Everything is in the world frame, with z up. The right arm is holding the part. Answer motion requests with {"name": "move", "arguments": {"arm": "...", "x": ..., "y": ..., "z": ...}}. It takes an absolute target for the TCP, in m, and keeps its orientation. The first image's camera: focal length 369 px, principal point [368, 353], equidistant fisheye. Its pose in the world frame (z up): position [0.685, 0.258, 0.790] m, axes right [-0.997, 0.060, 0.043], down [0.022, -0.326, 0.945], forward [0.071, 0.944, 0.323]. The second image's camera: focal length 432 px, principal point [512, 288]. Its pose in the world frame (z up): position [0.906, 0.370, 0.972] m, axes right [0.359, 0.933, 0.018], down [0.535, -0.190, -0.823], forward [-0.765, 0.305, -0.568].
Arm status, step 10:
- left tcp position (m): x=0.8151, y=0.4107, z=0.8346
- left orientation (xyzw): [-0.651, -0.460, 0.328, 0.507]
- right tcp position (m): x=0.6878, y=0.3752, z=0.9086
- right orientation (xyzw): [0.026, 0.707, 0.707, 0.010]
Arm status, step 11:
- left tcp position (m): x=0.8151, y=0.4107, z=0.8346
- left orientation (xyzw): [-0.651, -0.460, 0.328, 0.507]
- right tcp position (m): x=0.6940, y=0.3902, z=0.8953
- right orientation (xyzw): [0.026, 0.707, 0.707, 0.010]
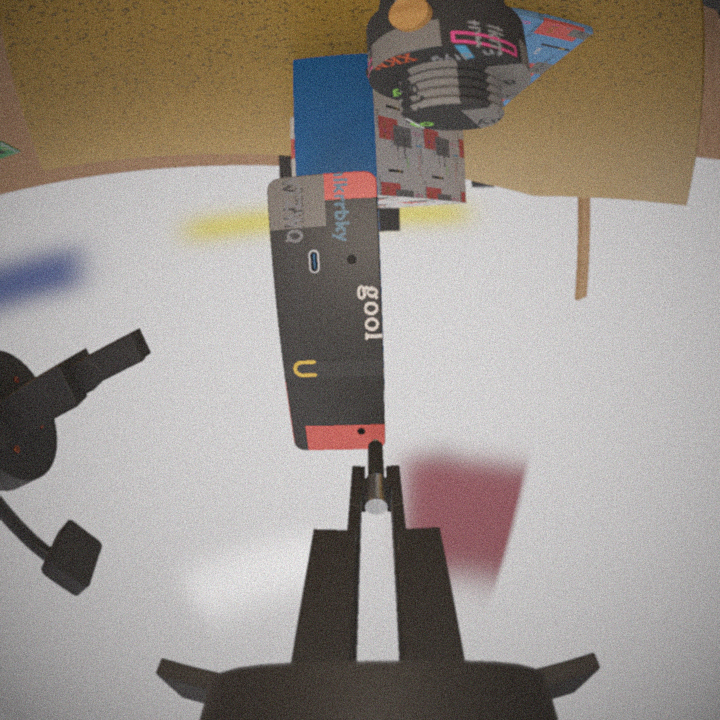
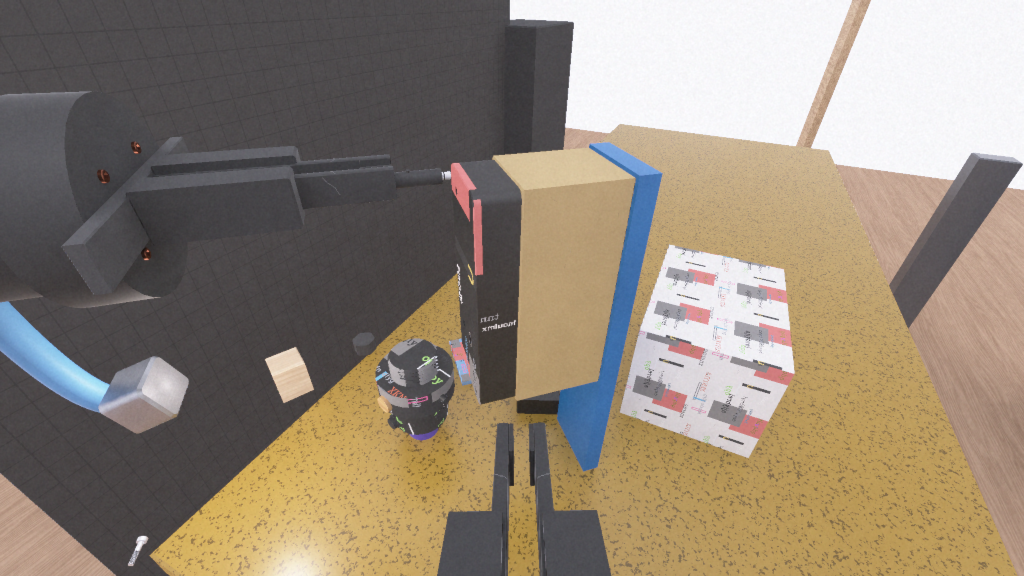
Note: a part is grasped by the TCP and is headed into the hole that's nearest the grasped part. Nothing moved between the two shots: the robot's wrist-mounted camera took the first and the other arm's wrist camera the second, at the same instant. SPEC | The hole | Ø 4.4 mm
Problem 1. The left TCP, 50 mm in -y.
{"name": "move", "arguments": {"arm": "left", "x": 0.8151, "y": 0.3607, "z": 0.8346}}

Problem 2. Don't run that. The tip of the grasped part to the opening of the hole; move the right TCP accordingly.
{"name": "move", "arguments": {"arm": "right", "x": 0.7010, "y": 0.3911, "z": 0.8894}}

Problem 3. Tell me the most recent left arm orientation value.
[-0.651, -0.460, 0.328, 0.507]
